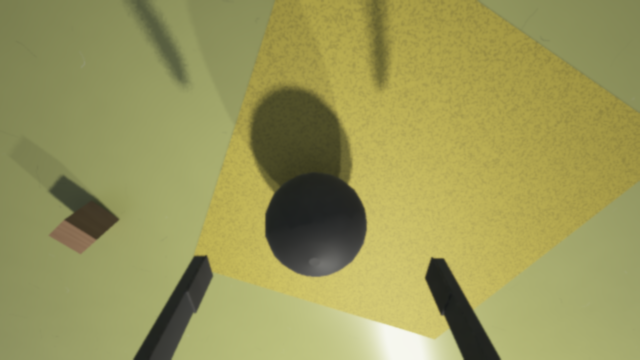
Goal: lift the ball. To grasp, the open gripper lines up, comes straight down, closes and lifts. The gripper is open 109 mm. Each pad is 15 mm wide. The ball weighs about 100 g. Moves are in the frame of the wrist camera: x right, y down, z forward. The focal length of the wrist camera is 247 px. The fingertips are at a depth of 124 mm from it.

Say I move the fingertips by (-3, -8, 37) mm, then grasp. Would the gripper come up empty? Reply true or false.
false

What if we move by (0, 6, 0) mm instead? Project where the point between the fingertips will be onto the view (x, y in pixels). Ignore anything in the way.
(318, 278)

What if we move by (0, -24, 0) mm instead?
(319, 218)

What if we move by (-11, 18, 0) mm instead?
(297, 303)

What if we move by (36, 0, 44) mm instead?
(372, 243)

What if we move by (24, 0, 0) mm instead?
(367, 266)

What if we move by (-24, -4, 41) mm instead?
(283, 239)

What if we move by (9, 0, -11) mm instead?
(339, 275)

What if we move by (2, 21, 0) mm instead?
(322, 307)
